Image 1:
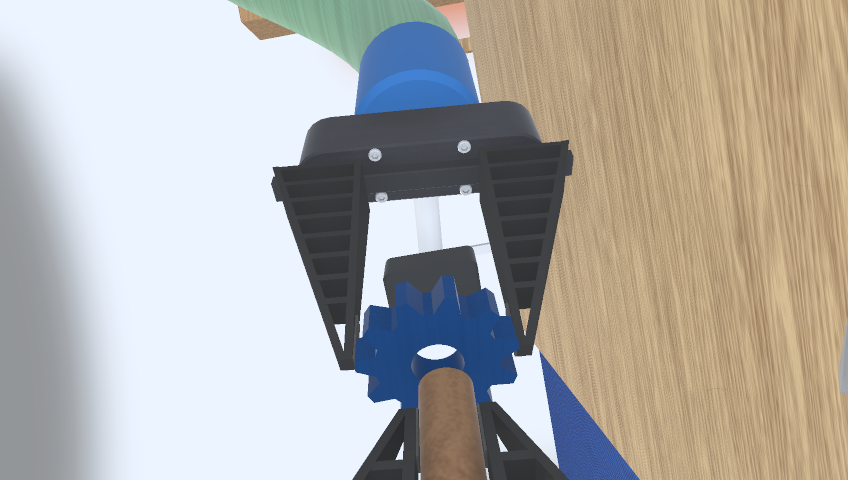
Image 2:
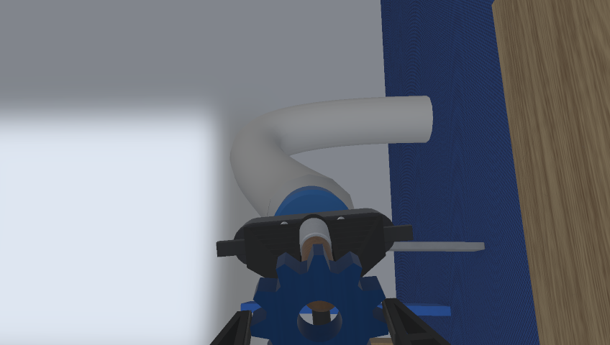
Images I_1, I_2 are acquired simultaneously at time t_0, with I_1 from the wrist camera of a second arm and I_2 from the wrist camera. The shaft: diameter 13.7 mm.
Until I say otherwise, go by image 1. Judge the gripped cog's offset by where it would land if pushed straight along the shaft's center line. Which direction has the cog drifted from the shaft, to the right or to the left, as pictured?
It has drifted to the left.
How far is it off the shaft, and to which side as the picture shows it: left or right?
1 mm to the left
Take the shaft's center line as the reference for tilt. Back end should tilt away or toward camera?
away
